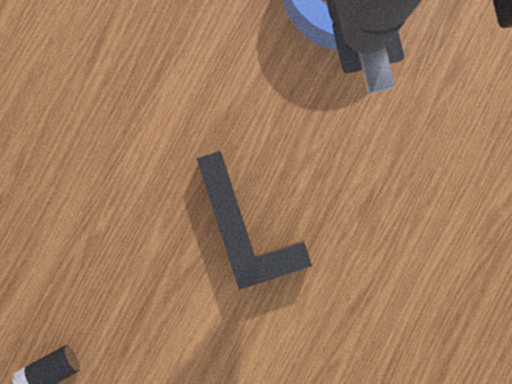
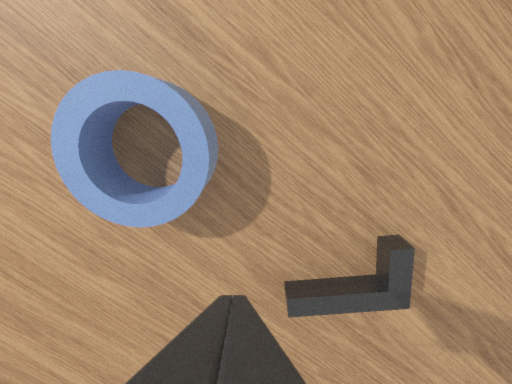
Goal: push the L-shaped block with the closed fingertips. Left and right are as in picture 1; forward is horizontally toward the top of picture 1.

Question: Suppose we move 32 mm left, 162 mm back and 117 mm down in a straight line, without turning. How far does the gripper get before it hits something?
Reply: All the way
